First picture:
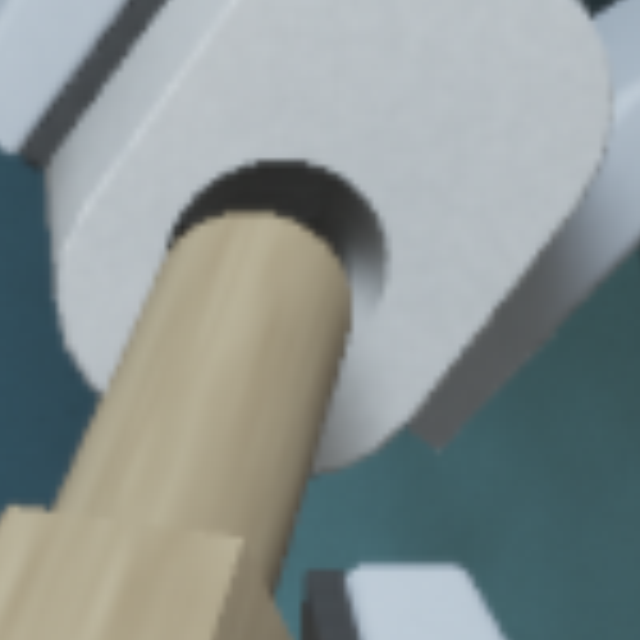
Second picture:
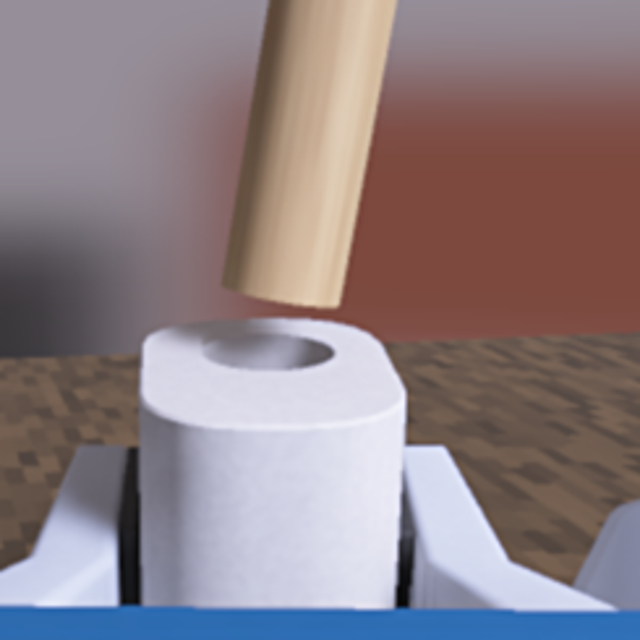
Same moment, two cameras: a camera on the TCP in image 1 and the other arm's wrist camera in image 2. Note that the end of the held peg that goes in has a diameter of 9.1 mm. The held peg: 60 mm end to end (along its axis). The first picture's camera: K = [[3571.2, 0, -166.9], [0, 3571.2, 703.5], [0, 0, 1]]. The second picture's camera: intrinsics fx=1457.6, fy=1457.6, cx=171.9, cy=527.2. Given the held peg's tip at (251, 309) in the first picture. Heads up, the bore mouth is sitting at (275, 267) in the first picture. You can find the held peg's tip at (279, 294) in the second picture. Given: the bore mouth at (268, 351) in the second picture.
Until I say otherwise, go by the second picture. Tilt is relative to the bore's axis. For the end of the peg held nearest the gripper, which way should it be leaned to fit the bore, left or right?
left
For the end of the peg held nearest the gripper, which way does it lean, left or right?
right
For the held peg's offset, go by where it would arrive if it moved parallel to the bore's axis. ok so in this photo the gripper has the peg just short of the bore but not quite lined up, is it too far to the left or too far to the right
too far to the right
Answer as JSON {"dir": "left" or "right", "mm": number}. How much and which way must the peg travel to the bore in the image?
{"dir": "left", "mm": 0.8}
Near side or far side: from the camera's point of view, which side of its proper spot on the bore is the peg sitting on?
Far side
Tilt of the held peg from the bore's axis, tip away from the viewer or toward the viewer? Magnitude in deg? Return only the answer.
8 degrees toward
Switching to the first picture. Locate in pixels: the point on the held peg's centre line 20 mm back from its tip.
(188, 483)
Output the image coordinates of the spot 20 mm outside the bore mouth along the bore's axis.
(317, 432)
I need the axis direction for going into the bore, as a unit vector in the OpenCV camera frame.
[0.03, -0.45, 0.89]
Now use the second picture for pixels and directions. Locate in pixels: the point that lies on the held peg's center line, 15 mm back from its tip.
(315, 92)
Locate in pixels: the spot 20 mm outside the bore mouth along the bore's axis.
(273, 80)
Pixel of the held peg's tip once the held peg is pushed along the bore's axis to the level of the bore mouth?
(278, 347)
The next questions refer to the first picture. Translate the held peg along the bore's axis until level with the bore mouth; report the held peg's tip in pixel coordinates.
(244, 278)
